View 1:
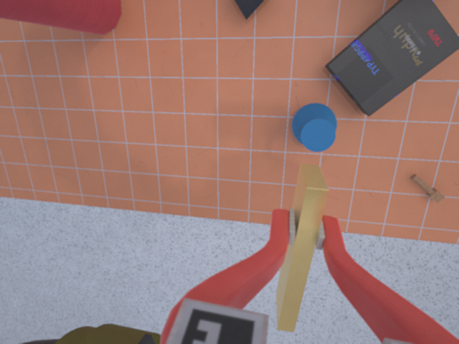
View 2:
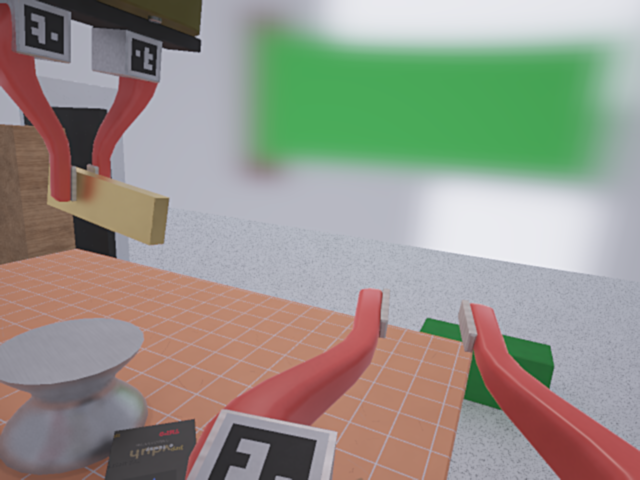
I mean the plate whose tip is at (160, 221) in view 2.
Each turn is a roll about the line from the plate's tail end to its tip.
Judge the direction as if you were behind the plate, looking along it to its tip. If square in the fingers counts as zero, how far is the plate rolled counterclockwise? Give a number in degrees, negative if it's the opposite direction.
4
